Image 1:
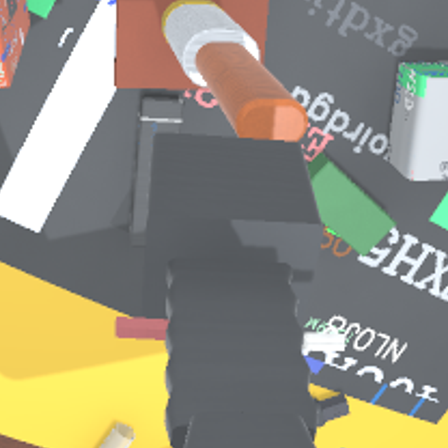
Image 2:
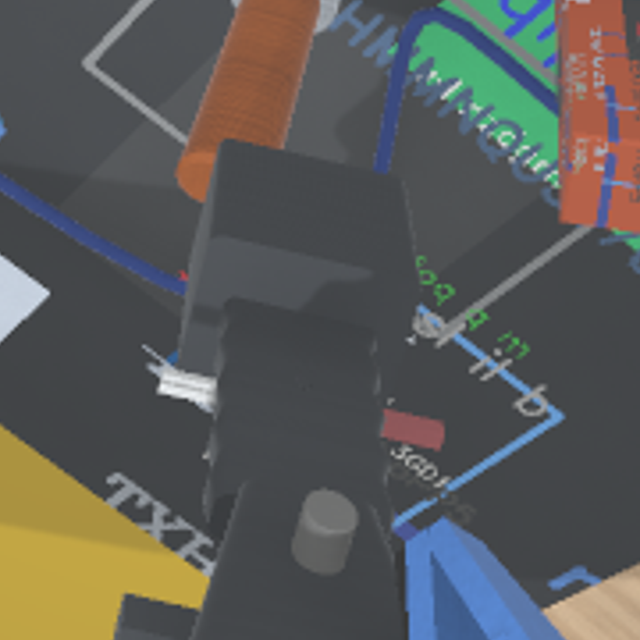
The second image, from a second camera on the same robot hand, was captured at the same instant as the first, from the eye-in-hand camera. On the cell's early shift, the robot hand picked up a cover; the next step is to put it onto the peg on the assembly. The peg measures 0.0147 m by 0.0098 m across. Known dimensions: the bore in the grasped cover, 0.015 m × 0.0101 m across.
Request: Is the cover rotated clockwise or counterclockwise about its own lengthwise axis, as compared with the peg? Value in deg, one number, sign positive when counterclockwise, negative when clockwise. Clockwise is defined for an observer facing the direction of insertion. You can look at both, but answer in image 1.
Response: -1

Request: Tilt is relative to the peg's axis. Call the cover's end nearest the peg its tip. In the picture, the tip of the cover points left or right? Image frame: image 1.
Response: right
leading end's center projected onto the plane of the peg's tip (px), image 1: [211, 163]

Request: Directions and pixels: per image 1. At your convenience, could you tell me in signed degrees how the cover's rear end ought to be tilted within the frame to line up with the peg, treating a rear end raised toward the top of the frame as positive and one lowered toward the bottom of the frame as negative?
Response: +11°

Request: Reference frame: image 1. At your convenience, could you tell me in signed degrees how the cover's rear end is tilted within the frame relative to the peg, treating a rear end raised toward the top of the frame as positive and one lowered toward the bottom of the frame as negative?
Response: -11°

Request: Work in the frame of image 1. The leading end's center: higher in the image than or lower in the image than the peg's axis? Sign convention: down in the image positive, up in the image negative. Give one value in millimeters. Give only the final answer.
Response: 7

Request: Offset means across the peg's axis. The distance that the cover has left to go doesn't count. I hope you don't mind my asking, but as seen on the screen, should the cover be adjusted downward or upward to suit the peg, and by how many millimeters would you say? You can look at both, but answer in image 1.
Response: Upward, 7 mm
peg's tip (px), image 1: [273, 124]

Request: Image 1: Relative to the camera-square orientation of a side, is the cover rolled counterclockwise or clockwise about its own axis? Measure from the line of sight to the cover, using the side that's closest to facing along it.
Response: clockwise
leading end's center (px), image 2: [296, 223]
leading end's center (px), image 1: [222, 186]
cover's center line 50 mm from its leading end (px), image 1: [240, 407]
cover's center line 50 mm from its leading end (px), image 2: [298, 493]
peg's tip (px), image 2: [221, 187]
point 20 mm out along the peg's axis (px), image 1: [303, 162]
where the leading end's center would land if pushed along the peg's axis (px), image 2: [309, 169]
